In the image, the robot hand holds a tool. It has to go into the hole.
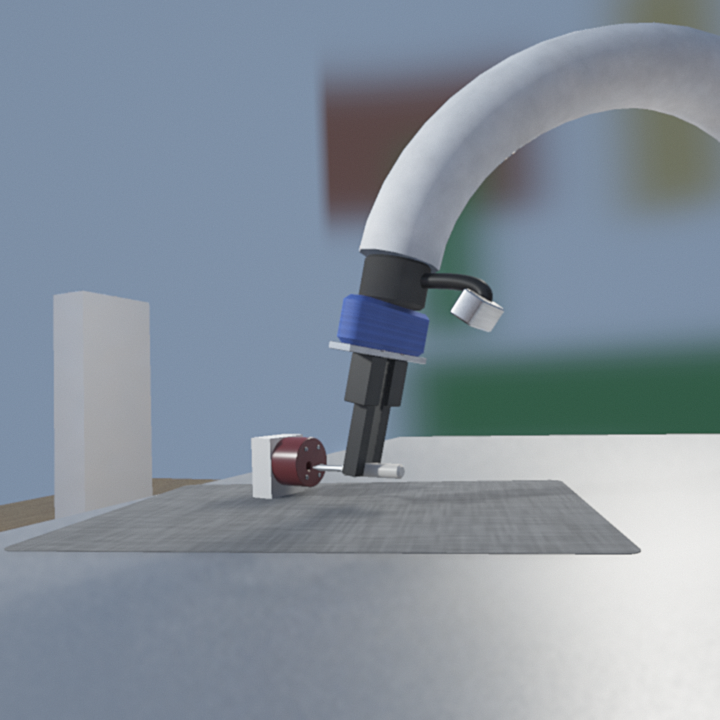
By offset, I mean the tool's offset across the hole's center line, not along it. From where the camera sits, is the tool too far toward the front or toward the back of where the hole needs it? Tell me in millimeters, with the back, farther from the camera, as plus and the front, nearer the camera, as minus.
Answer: -9.2 mm
